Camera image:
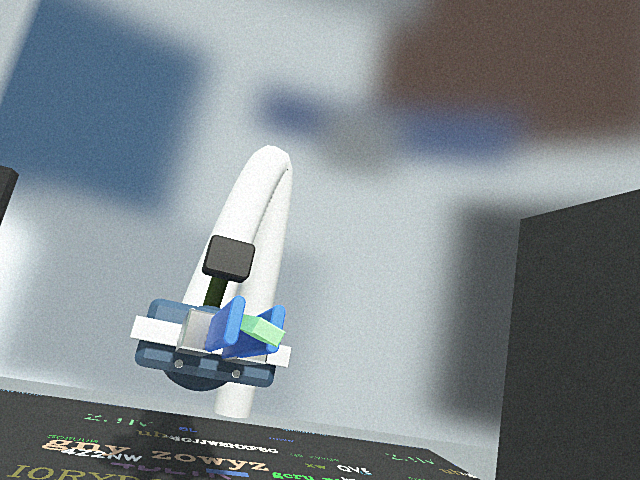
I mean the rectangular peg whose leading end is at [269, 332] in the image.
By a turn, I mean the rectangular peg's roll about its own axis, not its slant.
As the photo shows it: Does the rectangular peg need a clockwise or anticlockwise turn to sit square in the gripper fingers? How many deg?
Anticlockwise, 17 degrees
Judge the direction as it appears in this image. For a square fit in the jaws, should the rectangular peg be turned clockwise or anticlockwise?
Anticlockwise
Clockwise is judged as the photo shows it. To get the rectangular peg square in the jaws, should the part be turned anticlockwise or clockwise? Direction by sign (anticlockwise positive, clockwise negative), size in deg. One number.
17
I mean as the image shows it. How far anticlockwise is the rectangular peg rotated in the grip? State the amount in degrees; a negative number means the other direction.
-17
